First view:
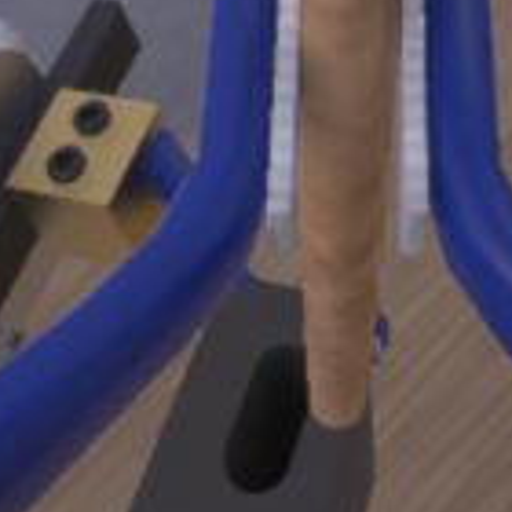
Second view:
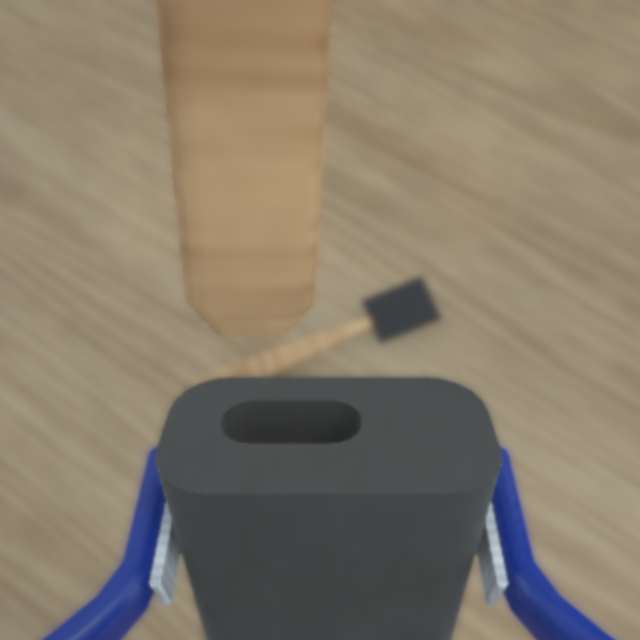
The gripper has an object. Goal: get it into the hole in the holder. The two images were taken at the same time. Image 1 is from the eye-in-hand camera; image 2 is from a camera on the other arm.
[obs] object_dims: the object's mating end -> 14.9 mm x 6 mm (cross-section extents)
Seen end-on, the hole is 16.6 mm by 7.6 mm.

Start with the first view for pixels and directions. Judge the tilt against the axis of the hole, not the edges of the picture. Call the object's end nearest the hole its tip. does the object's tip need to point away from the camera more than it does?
no

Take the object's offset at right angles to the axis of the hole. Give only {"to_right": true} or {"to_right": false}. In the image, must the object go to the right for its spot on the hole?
{"to_right": false}

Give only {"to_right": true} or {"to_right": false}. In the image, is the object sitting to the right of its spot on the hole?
{"to_right": true}

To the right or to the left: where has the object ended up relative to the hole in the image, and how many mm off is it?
To the right, 9 mm

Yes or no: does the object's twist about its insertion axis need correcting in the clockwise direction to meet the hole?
Yes

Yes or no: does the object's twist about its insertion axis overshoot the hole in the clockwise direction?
No

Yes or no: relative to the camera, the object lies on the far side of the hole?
Yes
